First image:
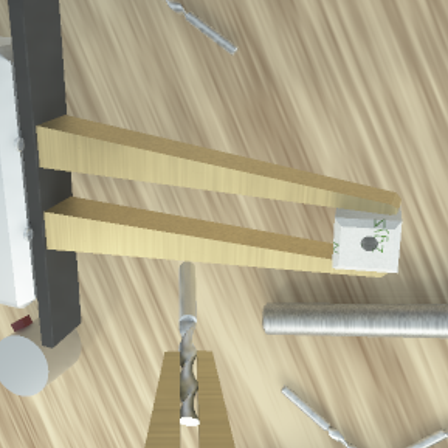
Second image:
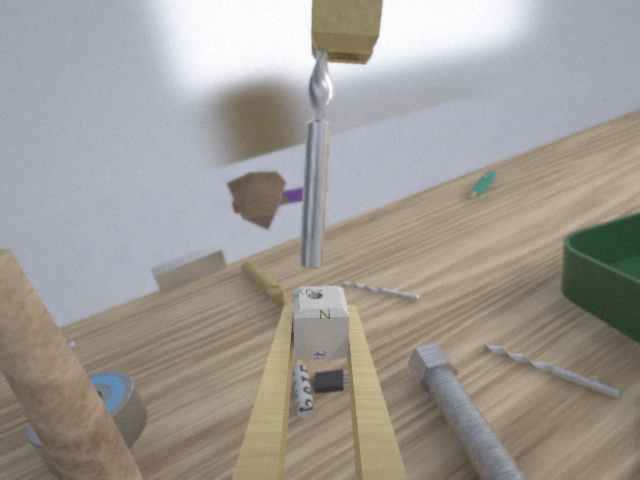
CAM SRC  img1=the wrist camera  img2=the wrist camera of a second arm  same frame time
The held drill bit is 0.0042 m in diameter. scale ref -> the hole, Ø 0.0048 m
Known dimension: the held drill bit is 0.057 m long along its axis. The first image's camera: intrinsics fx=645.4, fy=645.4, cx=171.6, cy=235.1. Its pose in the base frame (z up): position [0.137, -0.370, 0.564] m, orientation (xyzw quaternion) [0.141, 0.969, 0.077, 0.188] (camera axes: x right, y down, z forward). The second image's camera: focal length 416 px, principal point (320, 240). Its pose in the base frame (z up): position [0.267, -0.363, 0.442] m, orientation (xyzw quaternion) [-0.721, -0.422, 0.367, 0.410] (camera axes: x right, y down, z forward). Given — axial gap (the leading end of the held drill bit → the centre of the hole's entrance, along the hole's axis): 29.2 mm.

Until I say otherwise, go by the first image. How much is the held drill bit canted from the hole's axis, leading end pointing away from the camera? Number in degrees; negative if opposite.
0

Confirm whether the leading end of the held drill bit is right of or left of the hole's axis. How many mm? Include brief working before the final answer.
Leading end at (187, 267), hole at (369, 243)
Gap along the axis ≈ 29.2 mm
Pushed straight in, it lands at (212, 226)
Its miss has a component of 154.5 px left
Scale that way ≈ 3.44 px/mm
Offset = 154.5 / 3.44 = 44.9 mm
Final answer: 44.9 mm left

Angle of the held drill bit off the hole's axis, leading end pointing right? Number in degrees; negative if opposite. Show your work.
Leading end at (187, 267)
50 mm back along its center line: (188, 394)
If it were straight, that would be at (120, 375)
The difference has a component of 69.4 px right
At about 5.1 px/mm, that's 69.4 / 5.1 = 13.6 mm
Its rear end leans asin(13.6 / 50) = 16° that way, so its leading end points left
Final answer: -16

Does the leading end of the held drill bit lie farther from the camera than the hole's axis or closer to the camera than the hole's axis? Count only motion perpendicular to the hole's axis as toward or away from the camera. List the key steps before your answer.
The first image: leading end at (187, 267), hole at (369, 243)
The second image: leading end at (310, 267), hole at (315, 295)
Let g be the gap along the axis, d the offset away from the first image's camera, and s the offset to the right in the first image
s ≈ -44.8 mm
In the first image it looks 7.6 mm out along the axis: 0.39 g + 0.88 d + 0.28 s = 7.6
In the second image it looks 5.0 mm out along the axis: 0.89 g - 0.1 d + 0.44 s = 5.0
Solving: g = 28.9 mm, d = 10.1 mm
Final answer: Farther
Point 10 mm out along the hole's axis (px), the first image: (368, 258)
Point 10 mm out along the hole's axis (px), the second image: (314, 265)
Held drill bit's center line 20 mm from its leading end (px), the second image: (316, 155)
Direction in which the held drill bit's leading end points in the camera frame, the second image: [-0.06, 1.00, 0.07]
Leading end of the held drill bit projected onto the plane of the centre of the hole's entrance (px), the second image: (312, 399)

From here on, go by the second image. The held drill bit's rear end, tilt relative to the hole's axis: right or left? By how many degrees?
4 degrees right

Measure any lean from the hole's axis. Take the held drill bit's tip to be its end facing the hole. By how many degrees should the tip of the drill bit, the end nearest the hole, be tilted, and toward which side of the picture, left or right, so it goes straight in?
4° to the right

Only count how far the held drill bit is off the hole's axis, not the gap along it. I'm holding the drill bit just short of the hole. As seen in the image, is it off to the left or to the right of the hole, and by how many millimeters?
To the left, 0.9 mm

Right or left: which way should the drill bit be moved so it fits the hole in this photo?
right

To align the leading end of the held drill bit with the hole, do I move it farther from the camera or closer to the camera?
Farther
